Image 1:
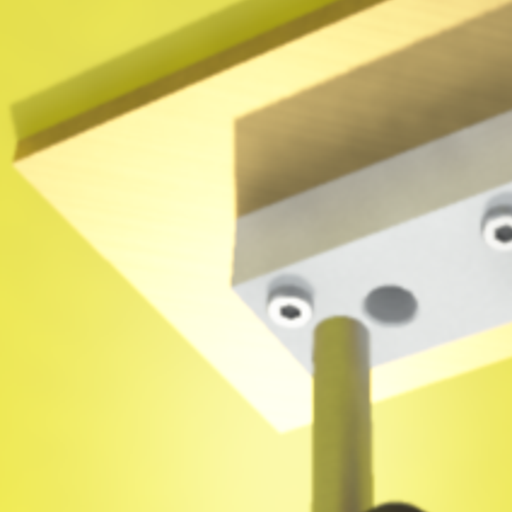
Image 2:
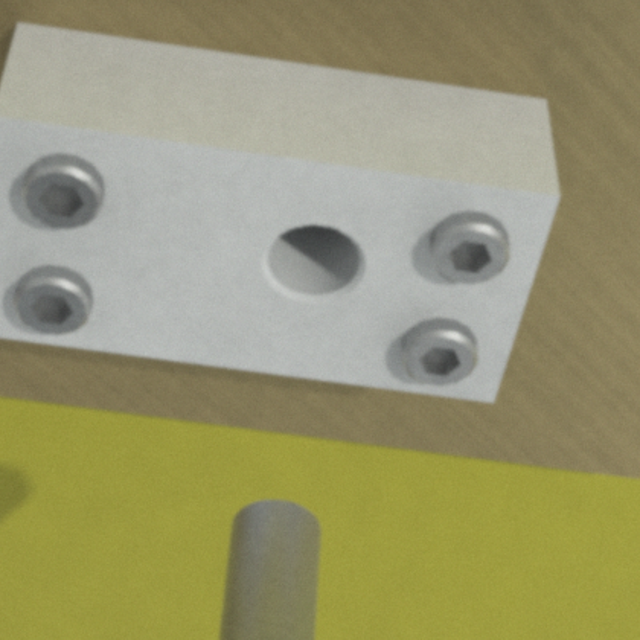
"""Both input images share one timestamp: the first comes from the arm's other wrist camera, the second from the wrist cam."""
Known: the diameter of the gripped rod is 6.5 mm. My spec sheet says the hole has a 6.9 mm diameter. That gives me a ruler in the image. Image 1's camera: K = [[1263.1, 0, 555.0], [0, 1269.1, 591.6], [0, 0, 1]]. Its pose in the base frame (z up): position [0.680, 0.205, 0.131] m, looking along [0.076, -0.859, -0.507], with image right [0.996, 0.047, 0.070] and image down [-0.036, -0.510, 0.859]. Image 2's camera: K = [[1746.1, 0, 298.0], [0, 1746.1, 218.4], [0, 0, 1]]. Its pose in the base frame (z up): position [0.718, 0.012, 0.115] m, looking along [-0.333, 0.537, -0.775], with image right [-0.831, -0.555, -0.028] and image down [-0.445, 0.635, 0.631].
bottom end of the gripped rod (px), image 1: (341, 335)
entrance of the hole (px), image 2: (313, 264)
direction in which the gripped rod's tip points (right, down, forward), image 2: [0.06, -0.63, 0.77]
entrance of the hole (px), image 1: (391, 306)
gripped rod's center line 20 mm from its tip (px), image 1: (342, 477)
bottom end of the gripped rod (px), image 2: (276, 530)
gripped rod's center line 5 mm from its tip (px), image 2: (271, 585)
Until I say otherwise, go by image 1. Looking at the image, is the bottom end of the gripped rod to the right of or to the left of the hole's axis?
left
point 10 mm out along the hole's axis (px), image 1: (391, 367)
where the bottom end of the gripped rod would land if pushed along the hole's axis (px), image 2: (283, 382)
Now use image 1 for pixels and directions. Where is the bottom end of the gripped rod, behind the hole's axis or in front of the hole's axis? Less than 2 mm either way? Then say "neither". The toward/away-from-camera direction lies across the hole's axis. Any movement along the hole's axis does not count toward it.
in front
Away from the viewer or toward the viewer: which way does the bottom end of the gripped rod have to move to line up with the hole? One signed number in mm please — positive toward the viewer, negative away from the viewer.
-11.0
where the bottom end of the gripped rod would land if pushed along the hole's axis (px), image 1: (343, 239)
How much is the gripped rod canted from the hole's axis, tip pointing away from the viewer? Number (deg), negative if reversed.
+1
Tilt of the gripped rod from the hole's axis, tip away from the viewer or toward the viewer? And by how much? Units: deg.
away, 1°
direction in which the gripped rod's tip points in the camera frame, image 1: [-0.09, -0.85, 0.52]
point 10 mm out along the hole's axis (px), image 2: (310, 357)
